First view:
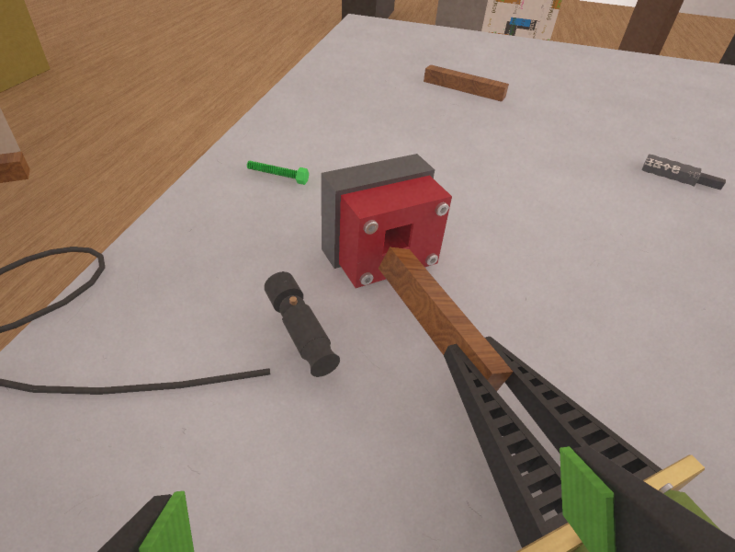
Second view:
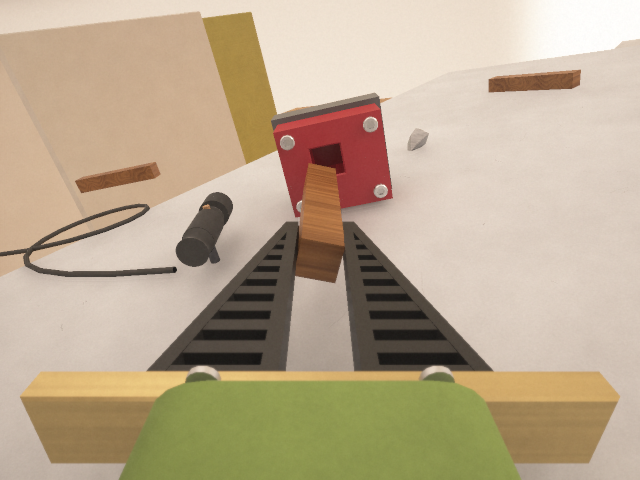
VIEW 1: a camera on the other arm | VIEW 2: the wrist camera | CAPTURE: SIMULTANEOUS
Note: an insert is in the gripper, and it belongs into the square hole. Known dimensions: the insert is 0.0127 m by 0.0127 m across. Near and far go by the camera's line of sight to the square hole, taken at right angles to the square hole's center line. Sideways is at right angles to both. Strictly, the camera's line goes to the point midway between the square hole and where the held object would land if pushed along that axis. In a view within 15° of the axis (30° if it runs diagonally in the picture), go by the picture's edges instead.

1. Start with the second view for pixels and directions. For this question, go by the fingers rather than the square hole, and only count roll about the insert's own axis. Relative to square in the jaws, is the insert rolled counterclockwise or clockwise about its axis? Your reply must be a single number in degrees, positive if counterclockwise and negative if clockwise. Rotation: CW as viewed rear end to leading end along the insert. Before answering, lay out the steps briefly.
Across its leading end, its midline runs from [306, 176] to [332, 181]
Square in the fingers, that would run from [305, 178] to [332, 178]
So it's rolled about 12° clockwise
So: -12
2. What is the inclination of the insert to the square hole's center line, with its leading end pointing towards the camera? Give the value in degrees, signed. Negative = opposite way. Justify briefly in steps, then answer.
If it were straight, the insert would be seen about 18° from end-on
It's seen about 18° from end-on
Its rear end leans 18 - 18 = 0°
So: 0
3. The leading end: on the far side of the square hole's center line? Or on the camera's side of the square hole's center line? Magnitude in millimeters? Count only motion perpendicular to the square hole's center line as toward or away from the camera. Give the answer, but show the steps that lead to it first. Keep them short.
The second view: leading end at [319, 178], square hole at [327, 161]
The first view: leading end at [394, 258], square hole at [397, 239]
Let g be the gap along the axis, d the offset away from the second view's camera, and s the offset to the right in the second view
s ≈ -4.0 mm
In the second view it looks 7.6 mm out along the axis: 0.26 g + 0.96 d + 0.04 s = 7.6
In the first view it looks 5.8 mm out along the axis: 0.76 g + 0.45 d + 0.47 s = 5.8
Solving: g = 6.3 mm, d = 6.4 mm
So: Far side, 6.4 mm
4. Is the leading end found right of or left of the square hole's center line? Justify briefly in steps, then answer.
Leading end at [319, 178], square hole at [327, 161]
Gap along the axis ≈ 6.4 mm
Pushed straight in, it lands at [319, 174]
Its miss has a component of 8.3 px left
Scale that way ≈ 2.09 px/mm
Offset = 8.3 / 2.09 = 4.0 mm
So: Left
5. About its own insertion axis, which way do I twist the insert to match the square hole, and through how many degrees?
Counterclockwise, through 24 degrees.
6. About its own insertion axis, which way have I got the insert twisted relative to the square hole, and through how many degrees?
Clockwise, through 24 degrees.
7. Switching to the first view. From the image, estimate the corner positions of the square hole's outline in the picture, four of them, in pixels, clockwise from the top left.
[386, 231], [412, 224], [408, 247], [383, 254]
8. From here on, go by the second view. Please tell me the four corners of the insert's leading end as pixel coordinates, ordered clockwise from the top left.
[308, 163], [335, 168], [329, 194], [303, 188]
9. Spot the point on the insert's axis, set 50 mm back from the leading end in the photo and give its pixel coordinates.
[319, 221]
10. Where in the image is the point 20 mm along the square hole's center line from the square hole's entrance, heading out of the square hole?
[328, 173]
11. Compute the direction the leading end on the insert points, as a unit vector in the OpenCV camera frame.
[0.00, -0.44, 0.90]
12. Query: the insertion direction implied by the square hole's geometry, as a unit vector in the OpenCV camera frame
[0.00, -0.44, 0.90]
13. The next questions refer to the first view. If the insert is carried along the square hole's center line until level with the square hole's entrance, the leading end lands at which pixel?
[387, 250]
